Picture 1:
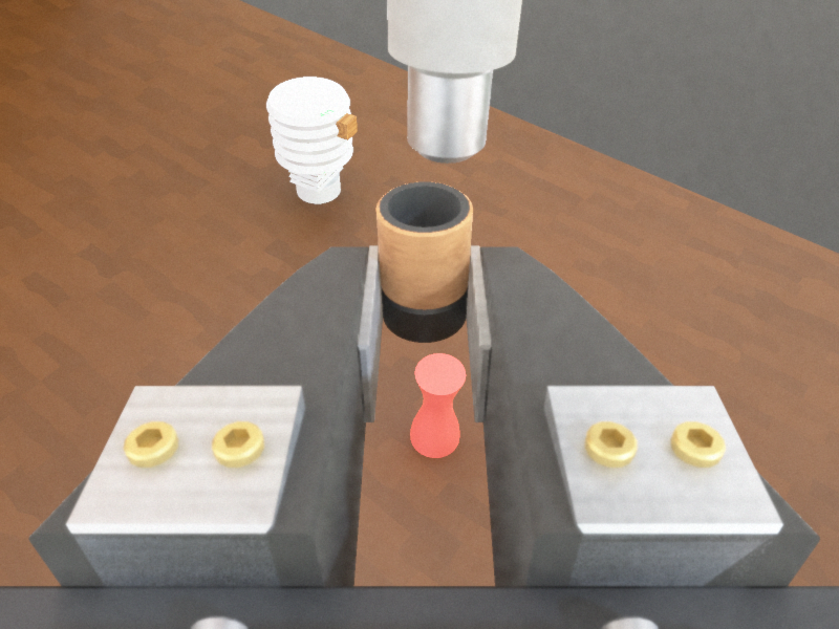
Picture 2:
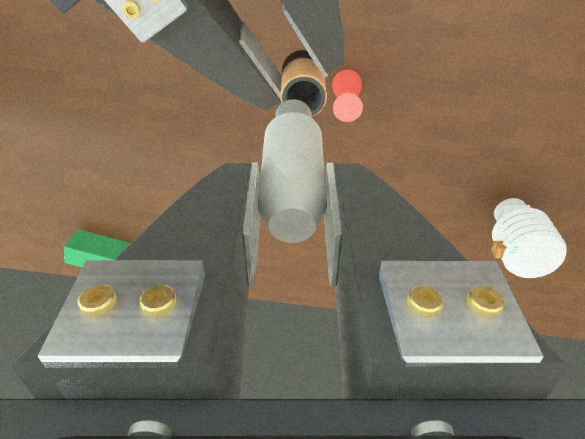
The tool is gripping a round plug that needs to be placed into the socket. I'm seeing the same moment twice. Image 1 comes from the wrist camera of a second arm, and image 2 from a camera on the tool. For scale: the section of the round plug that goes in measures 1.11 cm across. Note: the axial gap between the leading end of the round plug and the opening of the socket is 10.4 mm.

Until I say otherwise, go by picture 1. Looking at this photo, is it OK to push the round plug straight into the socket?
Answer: Not yet. Tilt the round plug's rear end 2° toward the viewer, pivoting on its tip. Move the round plug 3.1 mm to the left and 1.4 mm away from the viewer. Then push it straight in.
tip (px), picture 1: (445, 150)
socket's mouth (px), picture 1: (424, 206)
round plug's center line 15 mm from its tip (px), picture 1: (452, 41)
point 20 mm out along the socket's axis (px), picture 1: (424, 80)
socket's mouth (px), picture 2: (303, 97)
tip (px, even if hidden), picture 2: (293, 113)
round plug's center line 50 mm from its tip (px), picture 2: (292, 224)
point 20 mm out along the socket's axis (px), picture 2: (304, 127)
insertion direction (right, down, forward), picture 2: [0.00, -0.64, 0.77]
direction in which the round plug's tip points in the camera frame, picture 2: [0.00, -0.68, 0.73]
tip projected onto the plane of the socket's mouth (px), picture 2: (293, 98)
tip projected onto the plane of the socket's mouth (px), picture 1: (444, 211)
